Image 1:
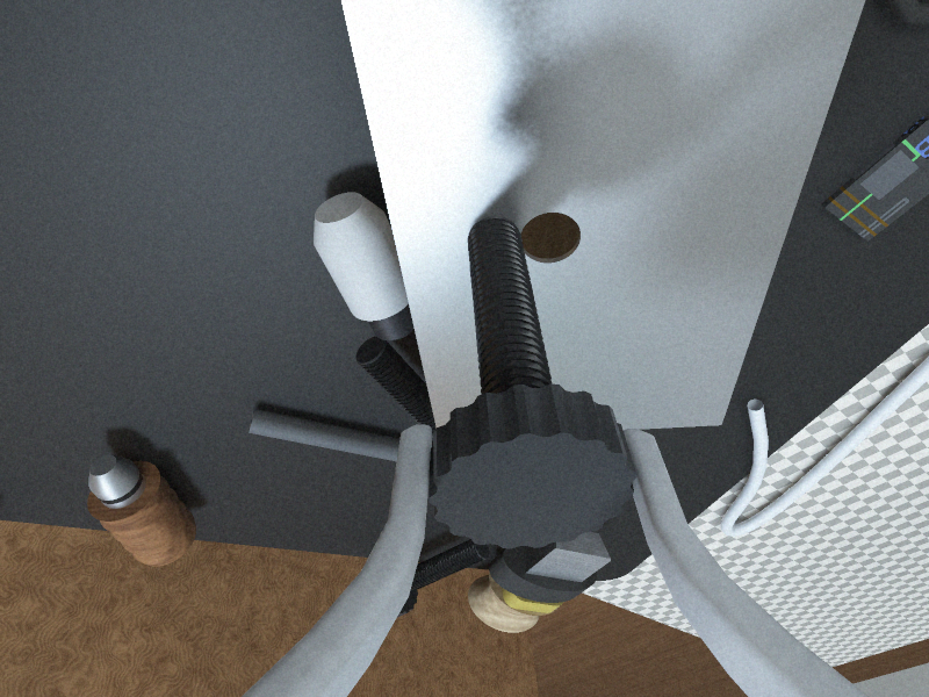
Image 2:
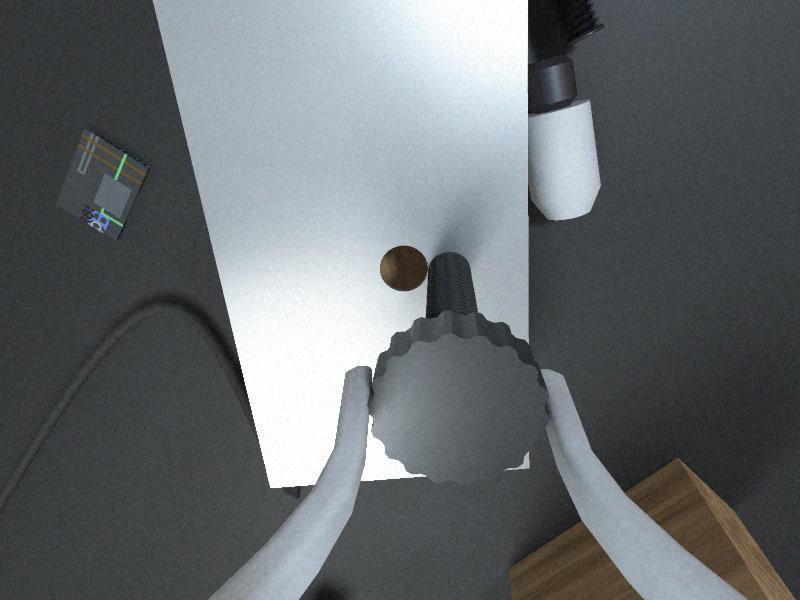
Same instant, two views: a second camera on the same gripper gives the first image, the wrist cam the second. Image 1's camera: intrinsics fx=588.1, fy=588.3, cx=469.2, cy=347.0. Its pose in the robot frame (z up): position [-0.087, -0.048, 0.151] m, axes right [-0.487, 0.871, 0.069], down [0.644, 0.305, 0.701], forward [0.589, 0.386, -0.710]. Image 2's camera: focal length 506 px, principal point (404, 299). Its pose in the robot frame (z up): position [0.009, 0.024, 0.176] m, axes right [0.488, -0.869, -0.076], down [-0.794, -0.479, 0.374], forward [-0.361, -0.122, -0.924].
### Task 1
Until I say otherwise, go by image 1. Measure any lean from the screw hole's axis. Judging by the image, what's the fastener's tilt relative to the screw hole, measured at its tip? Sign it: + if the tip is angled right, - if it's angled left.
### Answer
-4°
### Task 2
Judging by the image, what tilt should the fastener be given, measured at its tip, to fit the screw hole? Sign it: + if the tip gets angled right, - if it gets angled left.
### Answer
4°
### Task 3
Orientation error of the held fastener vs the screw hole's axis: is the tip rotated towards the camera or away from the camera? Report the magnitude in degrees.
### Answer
Away, 1°
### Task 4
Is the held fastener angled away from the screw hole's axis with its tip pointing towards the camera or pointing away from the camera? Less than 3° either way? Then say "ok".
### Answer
ok
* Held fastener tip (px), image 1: (493, 237)
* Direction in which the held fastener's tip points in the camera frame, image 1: [-0.05, -0.69, 0.73]
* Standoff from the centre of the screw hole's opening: 0.05 cm
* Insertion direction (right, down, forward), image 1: [0.01, -0.71, 0.71]
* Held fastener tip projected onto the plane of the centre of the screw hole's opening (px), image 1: (493, 236)
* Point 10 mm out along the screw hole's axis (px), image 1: (554, 266)
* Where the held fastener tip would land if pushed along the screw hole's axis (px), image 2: (448, 270)
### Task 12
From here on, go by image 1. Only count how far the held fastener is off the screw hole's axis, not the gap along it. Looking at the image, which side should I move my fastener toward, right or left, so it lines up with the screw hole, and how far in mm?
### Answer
Right, 12.3 mm
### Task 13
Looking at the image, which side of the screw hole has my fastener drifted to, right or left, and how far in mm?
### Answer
Left, 12.3 mm
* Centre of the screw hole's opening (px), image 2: (403, 268)
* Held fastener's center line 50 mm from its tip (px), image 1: (520, 411)
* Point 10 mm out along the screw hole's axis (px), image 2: (403, 280)
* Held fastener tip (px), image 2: (449, 271)
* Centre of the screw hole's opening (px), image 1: (550, 238)
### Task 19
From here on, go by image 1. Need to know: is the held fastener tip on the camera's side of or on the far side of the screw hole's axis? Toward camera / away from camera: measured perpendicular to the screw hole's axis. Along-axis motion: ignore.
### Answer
Camera's side
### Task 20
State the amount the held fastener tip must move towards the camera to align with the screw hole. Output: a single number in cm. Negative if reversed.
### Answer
-0.22
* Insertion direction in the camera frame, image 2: [0.00, -0.37, 0.93]
